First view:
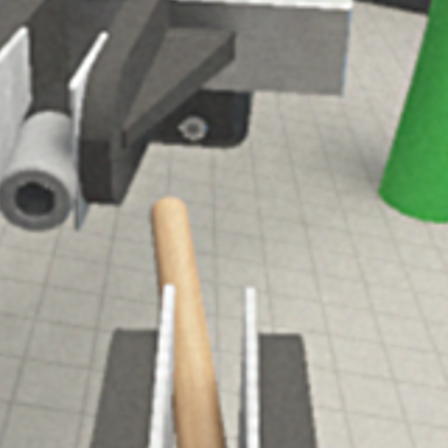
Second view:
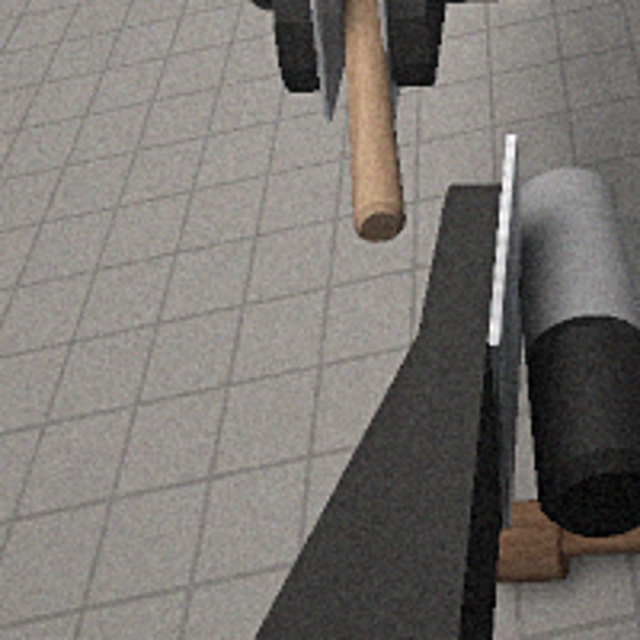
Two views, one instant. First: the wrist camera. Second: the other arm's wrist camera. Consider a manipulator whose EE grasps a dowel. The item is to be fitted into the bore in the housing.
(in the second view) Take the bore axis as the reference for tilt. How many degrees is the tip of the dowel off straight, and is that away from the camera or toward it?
5°, toward the camera

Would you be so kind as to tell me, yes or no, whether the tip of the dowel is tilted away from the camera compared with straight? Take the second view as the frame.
No

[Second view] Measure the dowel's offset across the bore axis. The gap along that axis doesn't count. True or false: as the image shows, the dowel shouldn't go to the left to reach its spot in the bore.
True

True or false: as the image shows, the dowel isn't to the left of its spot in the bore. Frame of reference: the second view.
False

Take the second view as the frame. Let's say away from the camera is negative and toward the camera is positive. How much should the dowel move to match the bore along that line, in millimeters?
+1 mm

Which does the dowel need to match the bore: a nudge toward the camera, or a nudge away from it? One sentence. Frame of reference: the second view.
It needs a nudge toward the camera.

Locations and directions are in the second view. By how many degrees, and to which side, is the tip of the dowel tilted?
6° to the right

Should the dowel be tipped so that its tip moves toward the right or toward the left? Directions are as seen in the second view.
Its tip should move toward the left.
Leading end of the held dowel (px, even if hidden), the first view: (167, 210)
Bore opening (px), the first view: (34, 200)
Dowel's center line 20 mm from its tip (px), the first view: (181, 309)
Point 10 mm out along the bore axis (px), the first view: (22, 240)
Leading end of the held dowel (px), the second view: (380, 226)
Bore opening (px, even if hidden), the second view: (563, 204)
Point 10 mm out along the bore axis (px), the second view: (553, 135)
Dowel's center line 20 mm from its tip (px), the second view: (370, 109)
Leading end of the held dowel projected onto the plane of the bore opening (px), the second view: (380, 230)
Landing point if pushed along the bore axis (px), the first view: (167, 208)
